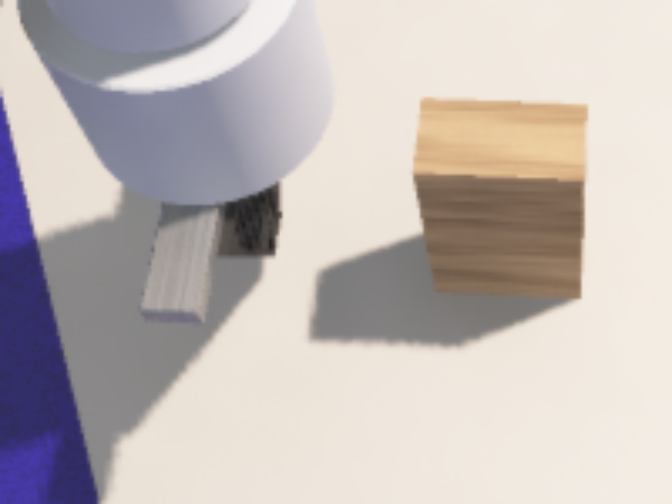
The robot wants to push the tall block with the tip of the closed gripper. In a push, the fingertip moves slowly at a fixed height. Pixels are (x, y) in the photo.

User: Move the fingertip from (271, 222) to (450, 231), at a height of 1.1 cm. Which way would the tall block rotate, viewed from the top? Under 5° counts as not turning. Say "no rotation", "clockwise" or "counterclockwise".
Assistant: no rotation
